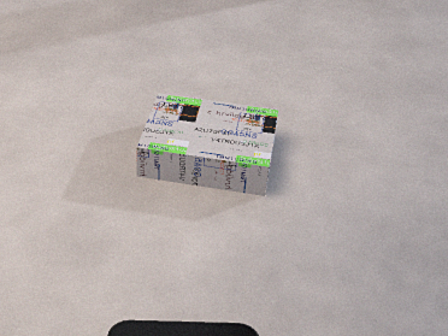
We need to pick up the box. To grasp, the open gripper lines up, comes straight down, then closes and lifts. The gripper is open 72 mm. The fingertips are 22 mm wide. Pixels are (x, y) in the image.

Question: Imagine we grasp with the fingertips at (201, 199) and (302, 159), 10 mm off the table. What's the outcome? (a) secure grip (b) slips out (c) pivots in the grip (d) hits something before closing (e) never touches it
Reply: b
